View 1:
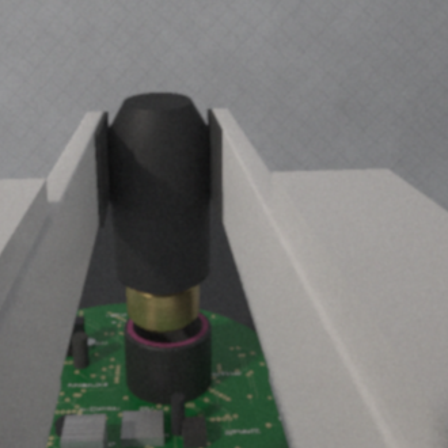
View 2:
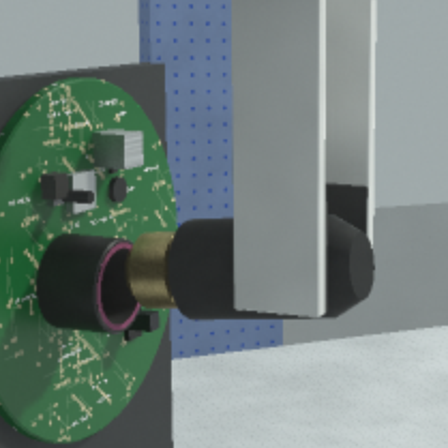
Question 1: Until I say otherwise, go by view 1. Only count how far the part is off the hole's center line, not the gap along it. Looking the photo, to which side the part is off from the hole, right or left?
Left
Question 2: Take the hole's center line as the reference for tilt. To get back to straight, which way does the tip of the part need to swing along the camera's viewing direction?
Toward the camera
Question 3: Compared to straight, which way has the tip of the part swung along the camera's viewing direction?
Away from the camera
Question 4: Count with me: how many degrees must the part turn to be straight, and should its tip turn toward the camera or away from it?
6.3 degrees, toward the camera.
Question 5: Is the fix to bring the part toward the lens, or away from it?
Away from the lens, 3.9 mm.
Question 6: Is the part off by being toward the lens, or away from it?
Toward the lens, 3.9 mm.
